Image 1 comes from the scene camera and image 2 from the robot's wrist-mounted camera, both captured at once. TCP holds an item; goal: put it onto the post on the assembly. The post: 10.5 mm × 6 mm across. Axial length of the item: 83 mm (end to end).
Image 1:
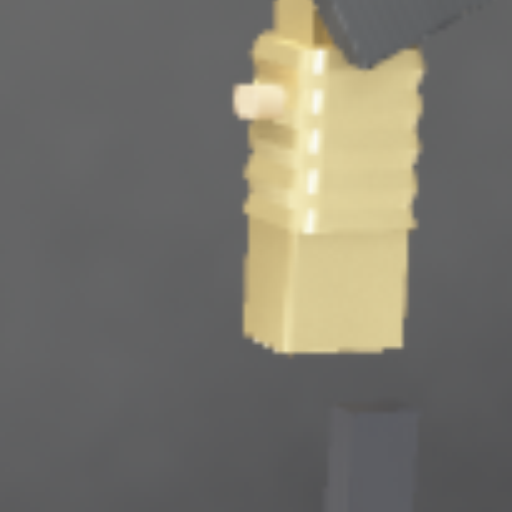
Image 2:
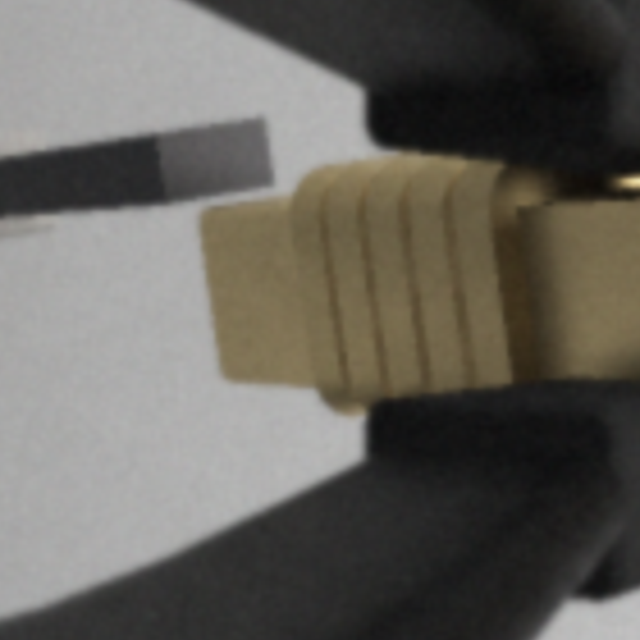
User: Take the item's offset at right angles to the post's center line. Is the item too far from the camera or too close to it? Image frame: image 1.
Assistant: Too far from the camera, by 7.6 mm.
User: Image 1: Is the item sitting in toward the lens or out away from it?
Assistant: out
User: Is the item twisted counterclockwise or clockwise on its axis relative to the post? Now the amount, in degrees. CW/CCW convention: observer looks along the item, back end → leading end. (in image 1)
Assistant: clockwise, 1°
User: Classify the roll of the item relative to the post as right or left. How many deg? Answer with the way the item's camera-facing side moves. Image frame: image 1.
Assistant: left, 1°
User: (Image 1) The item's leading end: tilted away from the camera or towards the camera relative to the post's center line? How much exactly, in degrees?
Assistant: 0°
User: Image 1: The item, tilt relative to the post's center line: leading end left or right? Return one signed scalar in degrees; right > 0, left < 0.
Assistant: 0
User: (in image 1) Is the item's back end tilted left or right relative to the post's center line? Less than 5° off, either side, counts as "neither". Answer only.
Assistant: neither
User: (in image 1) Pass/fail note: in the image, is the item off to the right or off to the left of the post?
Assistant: Off to the left
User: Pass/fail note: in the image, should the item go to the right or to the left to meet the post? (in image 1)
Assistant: To the right
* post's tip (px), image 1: (375, 406)
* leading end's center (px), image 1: (322, 340)
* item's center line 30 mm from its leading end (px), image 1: (333, 130)
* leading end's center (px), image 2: (306, 278)
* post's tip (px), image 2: (216, 160)
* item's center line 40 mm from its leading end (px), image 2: (591, 275)
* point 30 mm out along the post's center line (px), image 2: (394, 140)
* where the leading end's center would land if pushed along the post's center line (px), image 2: (267, 278)
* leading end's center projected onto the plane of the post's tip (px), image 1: (319, 390)
